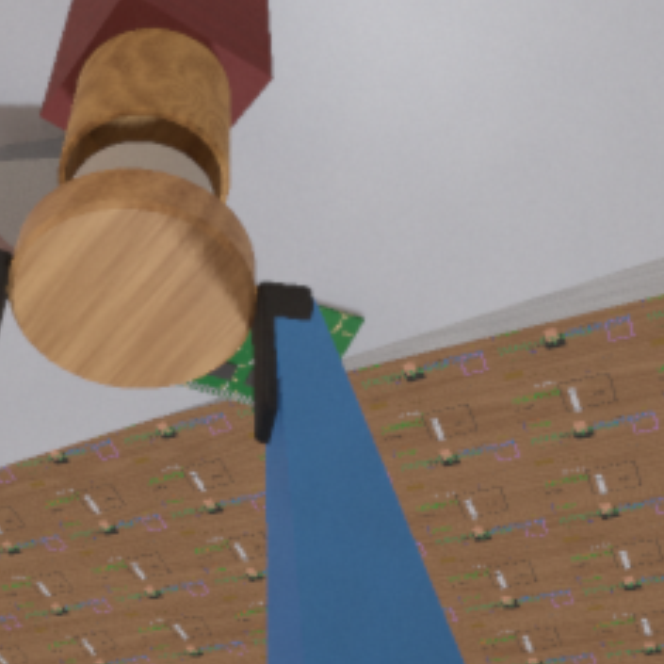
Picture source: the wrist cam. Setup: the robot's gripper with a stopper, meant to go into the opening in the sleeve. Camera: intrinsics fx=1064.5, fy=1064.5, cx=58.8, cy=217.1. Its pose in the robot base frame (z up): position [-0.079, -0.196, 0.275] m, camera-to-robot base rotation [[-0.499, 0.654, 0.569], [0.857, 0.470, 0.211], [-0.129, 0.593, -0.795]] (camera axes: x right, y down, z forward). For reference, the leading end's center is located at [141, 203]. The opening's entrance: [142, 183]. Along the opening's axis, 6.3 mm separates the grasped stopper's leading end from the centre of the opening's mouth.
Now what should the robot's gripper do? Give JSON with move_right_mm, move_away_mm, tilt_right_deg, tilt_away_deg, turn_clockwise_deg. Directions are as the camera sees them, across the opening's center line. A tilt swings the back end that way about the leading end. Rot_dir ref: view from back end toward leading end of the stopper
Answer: {"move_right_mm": -0.1, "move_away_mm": 0.2, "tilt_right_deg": 0, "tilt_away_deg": 0, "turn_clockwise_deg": 0}
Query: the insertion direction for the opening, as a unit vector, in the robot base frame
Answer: [0.00, 0.00, -1.00]
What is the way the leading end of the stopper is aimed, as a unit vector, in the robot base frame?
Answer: [0.00, 0.00, -1.00]
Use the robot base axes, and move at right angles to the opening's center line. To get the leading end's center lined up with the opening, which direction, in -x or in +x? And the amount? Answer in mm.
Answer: +x, 0.3 mm
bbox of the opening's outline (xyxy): [65, 115, 222, 245]
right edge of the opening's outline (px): [221, 192]
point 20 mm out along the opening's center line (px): [134, 254]
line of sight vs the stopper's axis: 36 deg
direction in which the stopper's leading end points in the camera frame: [0.13, -0.59, 0.80]
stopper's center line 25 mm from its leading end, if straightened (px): [130, 298]
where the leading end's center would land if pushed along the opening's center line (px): [143, 182]
